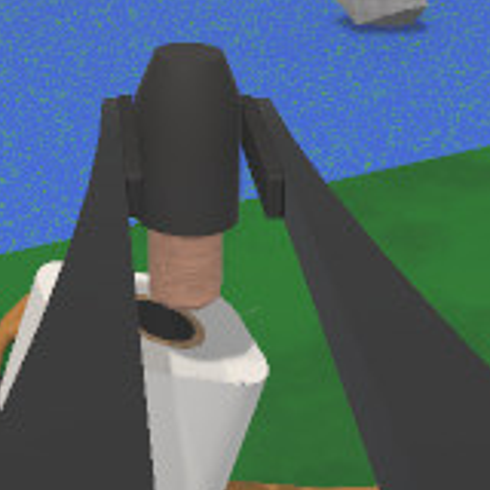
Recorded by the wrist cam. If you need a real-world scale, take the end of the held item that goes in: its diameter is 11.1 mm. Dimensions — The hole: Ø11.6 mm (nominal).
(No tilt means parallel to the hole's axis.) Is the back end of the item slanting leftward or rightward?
It slants leftward.
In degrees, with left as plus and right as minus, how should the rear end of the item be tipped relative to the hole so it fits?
-16°
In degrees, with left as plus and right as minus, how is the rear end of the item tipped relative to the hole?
+16°
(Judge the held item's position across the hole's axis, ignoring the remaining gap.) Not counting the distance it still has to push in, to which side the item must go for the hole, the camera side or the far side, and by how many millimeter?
To the far side, 7.4 mm.
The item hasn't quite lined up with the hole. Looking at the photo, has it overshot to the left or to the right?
It has overshot to the right.
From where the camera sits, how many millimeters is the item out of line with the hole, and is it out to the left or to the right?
2.3 mm, to the right
